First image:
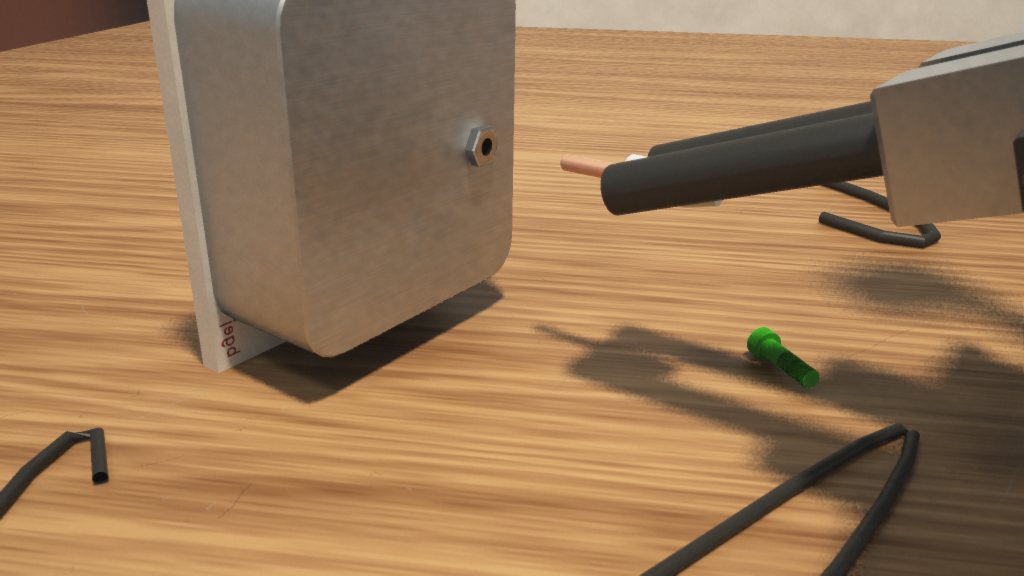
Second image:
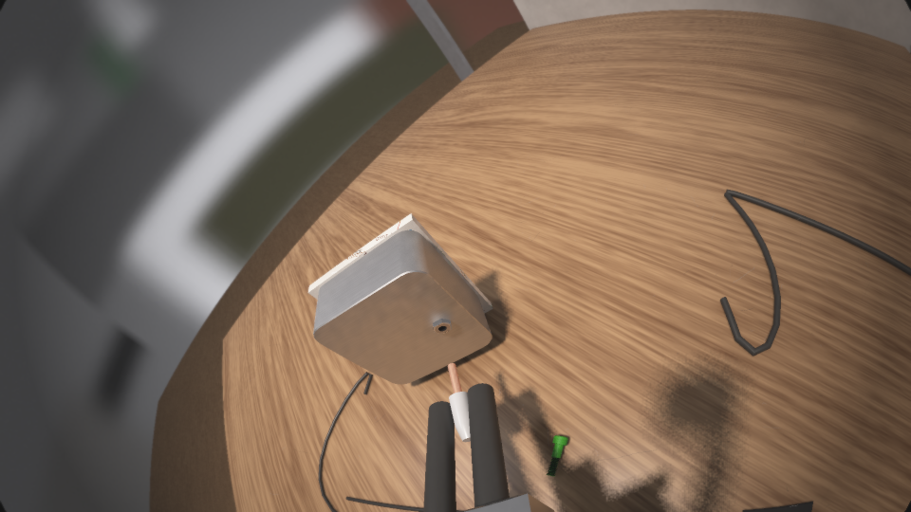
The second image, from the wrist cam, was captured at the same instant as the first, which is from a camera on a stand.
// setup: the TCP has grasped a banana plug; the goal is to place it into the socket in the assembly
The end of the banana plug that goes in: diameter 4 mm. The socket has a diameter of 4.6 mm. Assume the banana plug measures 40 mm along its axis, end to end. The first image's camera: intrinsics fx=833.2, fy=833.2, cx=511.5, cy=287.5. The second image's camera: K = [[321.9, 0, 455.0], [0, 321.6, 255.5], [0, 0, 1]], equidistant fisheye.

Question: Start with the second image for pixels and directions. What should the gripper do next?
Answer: It's lined up and straight, so push it straight in.
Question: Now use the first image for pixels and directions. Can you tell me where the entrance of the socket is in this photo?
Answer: (486, 146)
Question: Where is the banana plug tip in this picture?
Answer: (563, 162)
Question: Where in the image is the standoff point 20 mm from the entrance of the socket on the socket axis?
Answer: (552, 160)
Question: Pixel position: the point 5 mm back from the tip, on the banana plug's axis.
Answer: (581, 165)
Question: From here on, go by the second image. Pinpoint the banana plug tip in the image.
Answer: (451, 364)
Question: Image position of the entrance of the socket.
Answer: (442, 328)
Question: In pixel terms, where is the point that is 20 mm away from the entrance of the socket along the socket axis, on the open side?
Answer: (449, 359)
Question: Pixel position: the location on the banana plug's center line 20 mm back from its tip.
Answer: (459, 400)
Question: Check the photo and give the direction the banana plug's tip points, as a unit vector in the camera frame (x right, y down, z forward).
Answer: [-0.20, -0.62, 0.76]
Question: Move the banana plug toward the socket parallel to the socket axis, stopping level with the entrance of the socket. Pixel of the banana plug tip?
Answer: (443, 328)
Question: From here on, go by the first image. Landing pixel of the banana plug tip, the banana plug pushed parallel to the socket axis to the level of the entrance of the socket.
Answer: (487, 146)
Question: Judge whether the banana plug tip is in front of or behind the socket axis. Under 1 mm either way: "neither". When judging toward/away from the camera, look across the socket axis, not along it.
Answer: neither
